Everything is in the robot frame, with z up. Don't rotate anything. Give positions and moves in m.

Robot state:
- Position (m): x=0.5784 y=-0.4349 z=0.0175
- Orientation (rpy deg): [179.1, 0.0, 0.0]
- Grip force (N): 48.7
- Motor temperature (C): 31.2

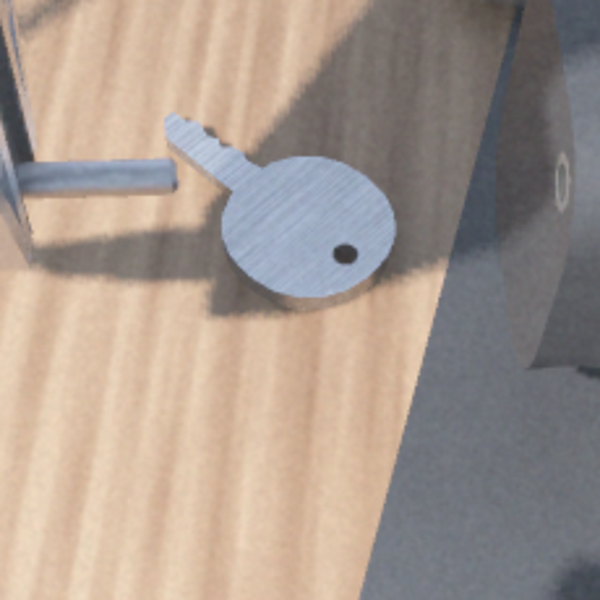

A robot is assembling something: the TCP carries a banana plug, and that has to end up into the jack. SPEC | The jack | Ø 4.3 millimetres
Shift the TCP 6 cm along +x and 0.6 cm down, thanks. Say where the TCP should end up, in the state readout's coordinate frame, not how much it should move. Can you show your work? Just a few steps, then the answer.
Now at x=0.5784 y=-0.4349 z=0.0175
Move by x=0.0600 y=0.0000 z=-0.0060
x: 0.5784 + 0.0600 = 0.6384
y: -0.4349 + 0.0000 = -0.4349
z: 0.0175 - 0.0060 = 0.0115
So: x=0.6384 y=-0.4349 z=0.0115
